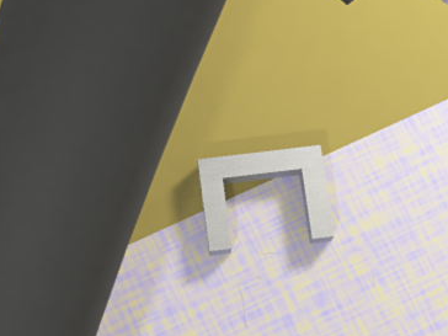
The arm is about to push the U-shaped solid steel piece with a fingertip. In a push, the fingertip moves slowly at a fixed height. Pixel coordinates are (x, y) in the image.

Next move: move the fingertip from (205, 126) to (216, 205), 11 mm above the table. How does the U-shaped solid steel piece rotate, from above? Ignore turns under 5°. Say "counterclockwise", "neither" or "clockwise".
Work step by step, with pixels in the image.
In the image, it goes mostly down.
The center of mass is at (263, 190).
The push's line passes left of the center of mass.
Pushing down, left of the center of mass, turns it counterclockwise.
Answer: counterclockwise
